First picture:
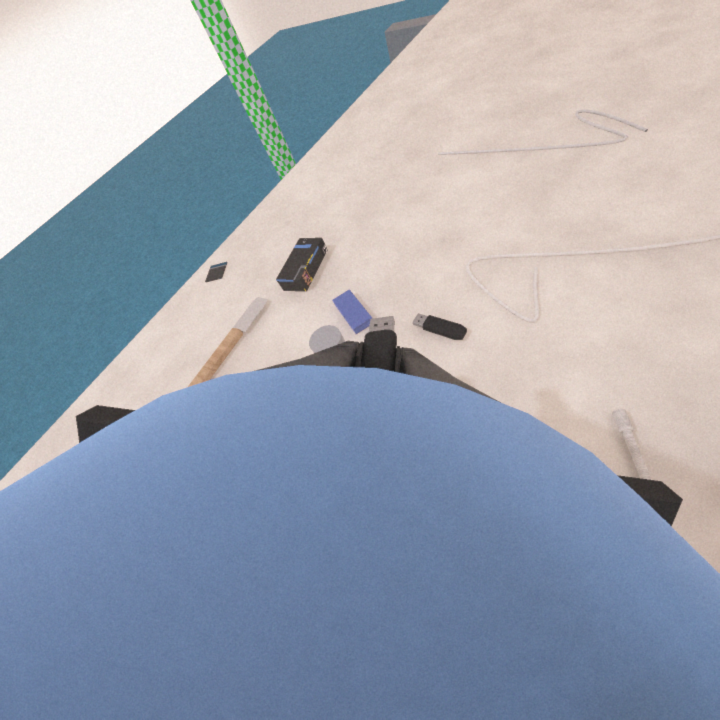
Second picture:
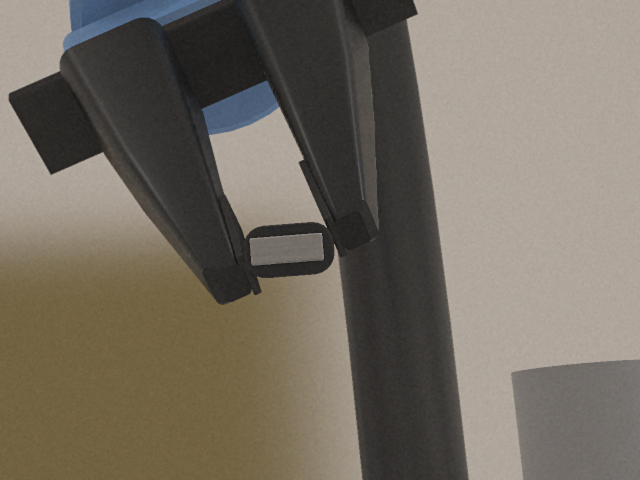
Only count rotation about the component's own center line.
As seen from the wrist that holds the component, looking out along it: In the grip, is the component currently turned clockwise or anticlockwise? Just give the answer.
Anticlockwise
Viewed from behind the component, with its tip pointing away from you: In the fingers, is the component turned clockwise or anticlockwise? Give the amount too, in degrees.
Anticlockwise, 19 deg
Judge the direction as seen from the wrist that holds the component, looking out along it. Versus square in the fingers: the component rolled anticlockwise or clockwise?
Anticlockwise
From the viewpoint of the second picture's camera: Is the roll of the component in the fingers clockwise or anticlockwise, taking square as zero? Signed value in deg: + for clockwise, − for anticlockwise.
19
